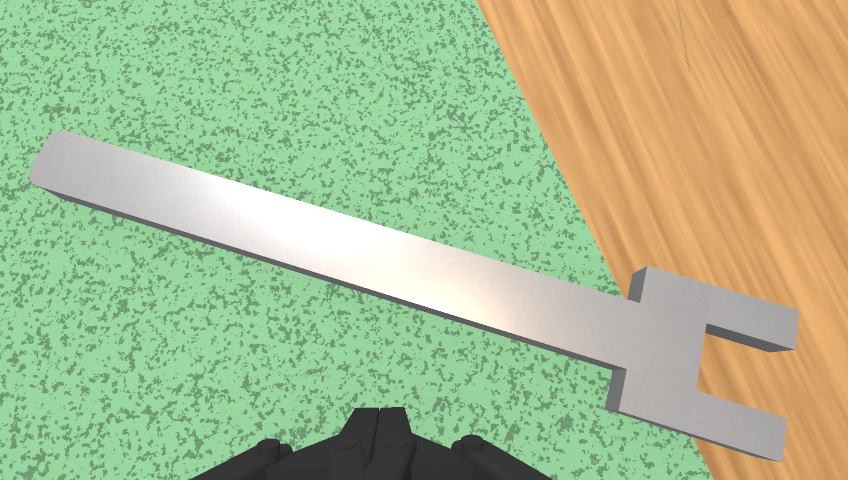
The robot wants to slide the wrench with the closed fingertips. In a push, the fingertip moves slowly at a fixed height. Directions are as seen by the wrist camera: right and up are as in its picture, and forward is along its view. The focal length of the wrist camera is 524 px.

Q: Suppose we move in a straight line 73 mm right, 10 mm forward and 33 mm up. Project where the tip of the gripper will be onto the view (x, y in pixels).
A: (658, 304)

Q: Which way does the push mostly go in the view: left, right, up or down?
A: right

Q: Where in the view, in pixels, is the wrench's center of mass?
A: (428, 277)

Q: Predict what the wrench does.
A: It slides, and turns counterclockwise by about 15° (seen from above).

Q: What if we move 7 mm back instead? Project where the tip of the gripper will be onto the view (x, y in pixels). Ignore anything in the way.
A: (377, 453)

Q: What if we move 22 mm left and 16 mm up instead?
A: (291, 376)

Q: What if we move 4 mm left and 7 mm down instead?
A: (365, 470)
